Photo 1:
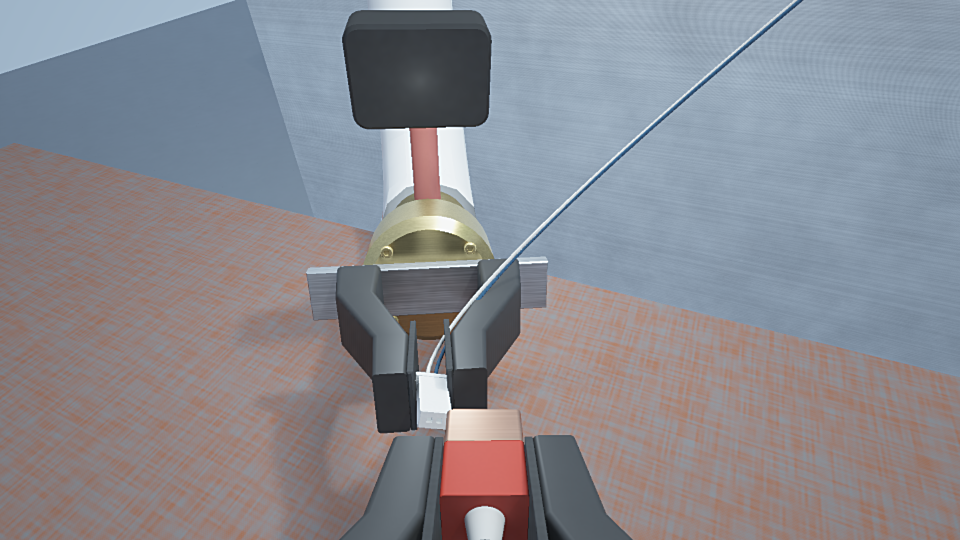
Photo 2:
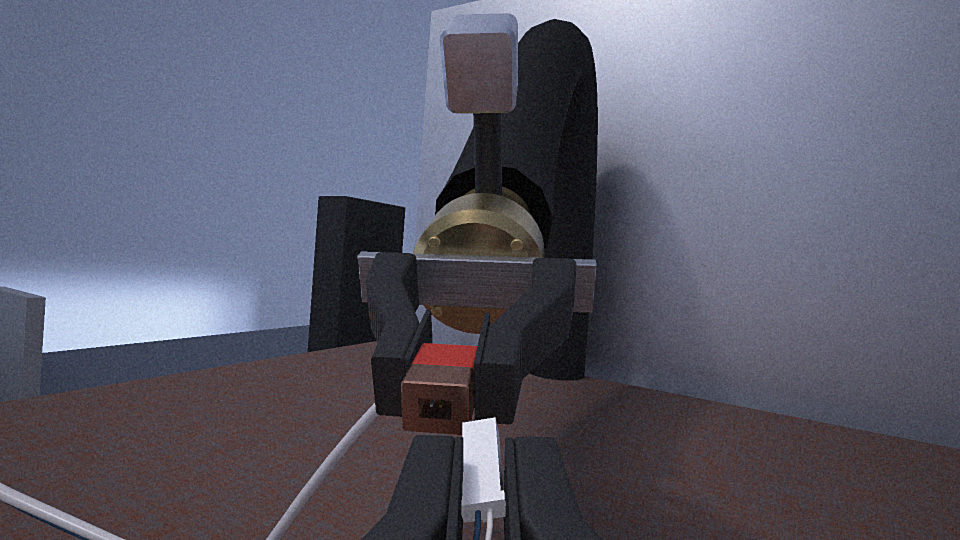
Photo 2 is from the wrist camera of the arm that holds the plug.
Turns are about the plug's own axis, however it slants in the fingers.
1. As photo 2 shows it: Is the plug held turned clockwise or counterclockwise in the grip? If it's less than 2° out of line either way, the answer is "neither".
counterclockwise

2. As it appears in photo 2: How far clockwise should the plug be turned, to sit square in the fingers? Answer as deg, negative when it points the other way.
11

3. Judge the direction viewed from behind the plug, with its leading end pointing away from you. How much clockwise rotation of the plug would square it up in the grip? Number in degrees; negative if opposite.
11

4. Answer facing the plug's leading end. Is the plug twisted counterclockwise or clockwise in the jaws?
clockwise
